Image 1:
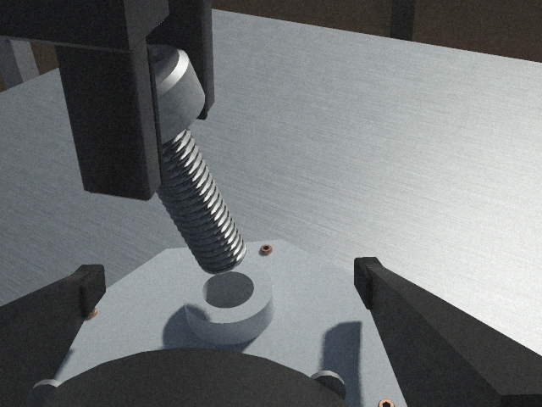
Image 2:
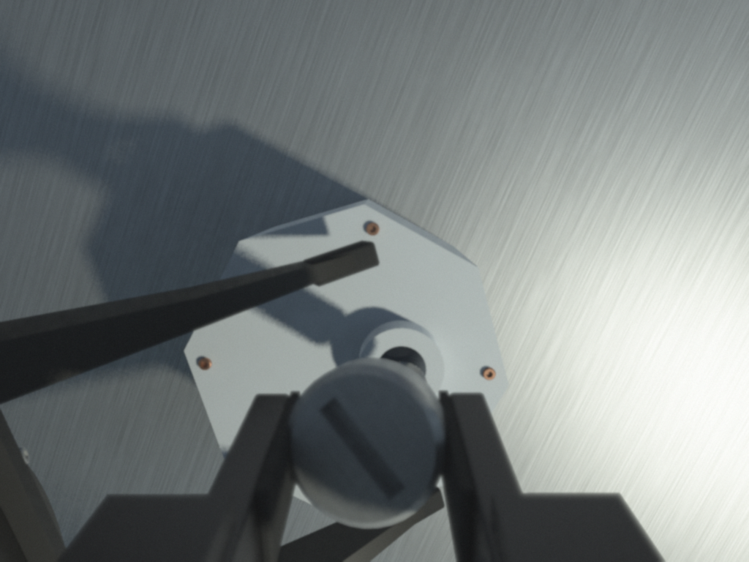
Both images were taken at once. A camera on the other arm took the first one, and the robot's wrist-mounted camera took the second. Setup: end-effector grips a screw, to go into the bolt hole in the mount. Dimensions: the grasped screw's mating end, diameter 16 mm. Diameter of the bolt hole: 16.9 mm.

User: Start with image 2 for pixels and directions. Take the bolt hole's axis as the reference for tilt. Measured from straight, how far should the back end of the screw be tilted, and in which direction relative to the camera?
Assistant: 13°, away from the camera
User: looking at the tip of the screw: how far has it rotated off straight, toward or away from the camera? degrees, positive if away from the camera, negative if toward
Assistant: +13°
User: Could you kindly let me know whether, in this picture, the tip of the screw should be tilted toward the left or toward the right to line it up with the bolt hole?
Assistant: The tip should be tilted toward the left.
